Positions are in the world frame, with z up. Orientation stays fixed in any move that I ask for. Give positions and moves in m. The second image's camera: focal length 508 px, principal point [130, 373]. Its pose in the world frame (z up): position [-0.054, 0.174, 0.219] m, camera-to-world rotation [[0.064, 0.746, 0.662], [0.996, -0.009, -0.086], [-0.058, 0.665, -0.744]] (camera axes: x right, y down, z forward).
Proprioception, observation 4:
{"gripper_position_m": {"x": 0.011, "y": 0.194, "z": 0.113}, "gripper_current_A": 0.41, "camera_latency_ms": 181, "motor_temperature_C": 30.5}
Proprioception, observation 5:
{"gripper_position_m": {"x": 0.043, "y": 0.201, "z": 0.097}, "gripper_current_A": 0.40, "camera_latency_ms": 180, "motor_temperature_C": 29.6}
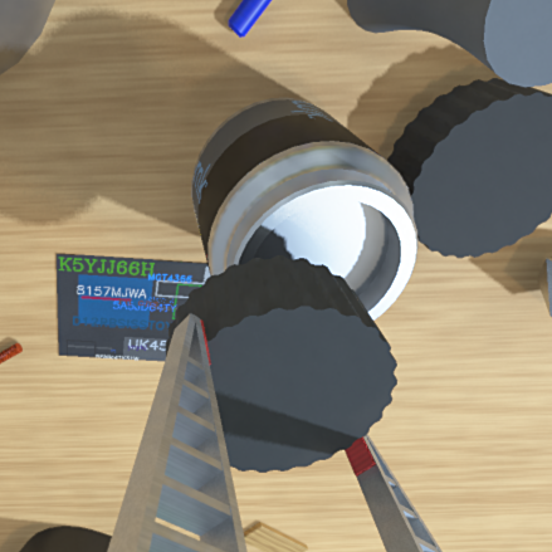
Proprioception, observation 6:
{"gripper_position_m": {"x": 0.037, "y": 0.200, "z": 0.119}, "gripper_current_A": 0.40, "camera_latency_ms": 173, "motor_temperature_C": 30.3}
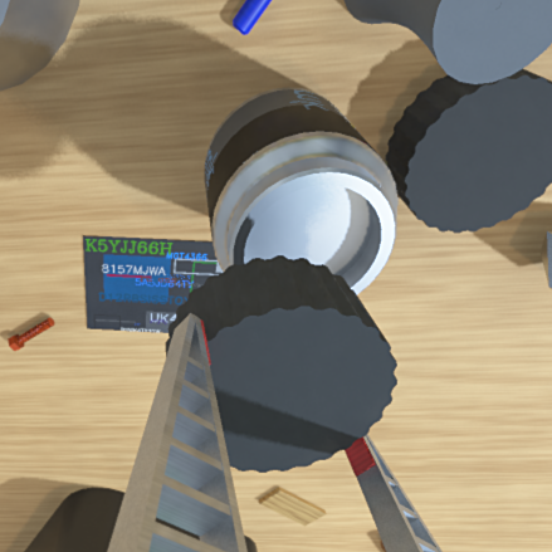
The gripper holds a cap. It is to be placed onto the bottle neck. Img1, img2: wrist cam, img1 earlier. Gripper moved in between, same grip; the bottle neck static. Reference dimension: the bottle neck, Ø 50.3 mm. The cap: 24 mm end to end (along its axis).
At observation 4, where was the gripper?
{"x": 0.011, "y": 0.194, "z": 0.113}

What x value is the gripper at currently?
0.037 m
